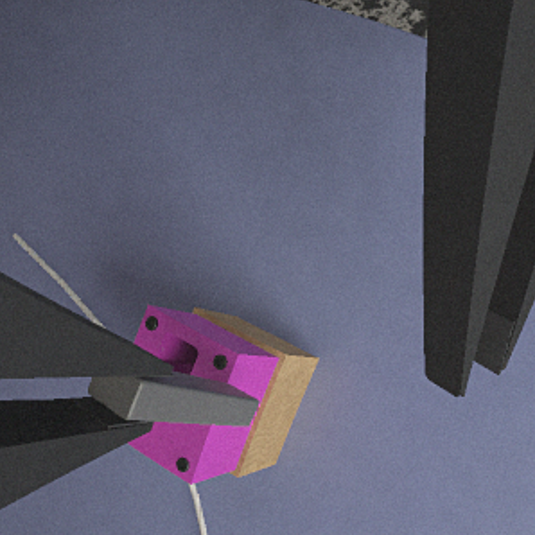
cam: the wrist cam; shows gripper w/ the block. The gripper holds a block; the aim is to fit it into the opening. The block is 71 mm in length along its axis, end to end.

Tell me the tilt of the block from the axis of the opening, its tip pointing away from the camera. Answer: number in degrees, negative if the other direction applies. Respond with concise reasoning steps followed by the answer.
Tip at (237, 404)
50 mm back along its center line: (159, 393)
If it were straight, that would be at (153, 412)
The difference has a component of 6.5 px nearer to the camera
At about 3.0 px/mm, that's 6.5 / 3.0 = 2.2 mm
Its rear end leans asin(2.2 / 50) = 3° that way, so its tip points further from the camera
Answer: 3
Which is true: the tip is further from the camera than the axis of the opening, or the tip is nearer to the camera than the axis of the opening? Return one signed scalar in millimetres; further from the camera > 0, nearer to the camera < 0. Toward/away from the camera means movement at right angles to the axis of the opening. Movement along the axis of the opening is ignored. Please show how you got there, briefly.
Tip at (237, 404), opening at (176, 355)
Gap along the axis ≈ 8.6 mm
Pushed straight in, it lands at (248, 403)
Its miss has a component of 72.1 px nearer to the camera
Scale that way ≈ 2.32 px/mm
Offset = 72.1 / 2.32 = 31.1 mm
Answer: -31.1
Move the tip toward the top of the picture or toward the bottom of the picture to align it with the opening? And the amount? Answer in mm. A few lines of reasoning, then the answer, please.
Tip at (237, 404), opening at (176, 355)
Gap along the axis ≈ 8.6 mm
Pushed straight in, it lands at (248, 403)
Its miss has a component of 48.2 px toward the bottom of the picture
Scale that way ≈ 2.82 px/mm
Offset = 48.2 / 2.82 = 17.1 mm
Answer: 17.1 mm up
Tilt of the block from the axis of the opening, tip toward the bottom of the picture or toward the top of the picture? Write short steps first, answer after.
Tip at (237, 404)
50 mm back along its center line: (159, 393)
If it were straight, that would be at (153, 412)
The difference has a component of 19.2 px toward the top of the picture
At about 3.93 px/mm, that's 19.2 / 3.93 = 4.9 mm
Its rear end leans asin(4.9 / 50) = 6° that way, so its tip points toward the bottom of the picture
Answer: Down
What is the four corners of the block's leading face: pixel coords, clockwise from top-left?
(226, 383), (259, 401), (248, 426), (216, 407)
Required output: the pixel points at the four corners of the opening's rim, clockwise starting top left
(166, 330), (200, 349), (187, 381), (154, 361)
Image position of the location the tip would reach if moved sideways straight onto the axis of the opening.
(163, 355)
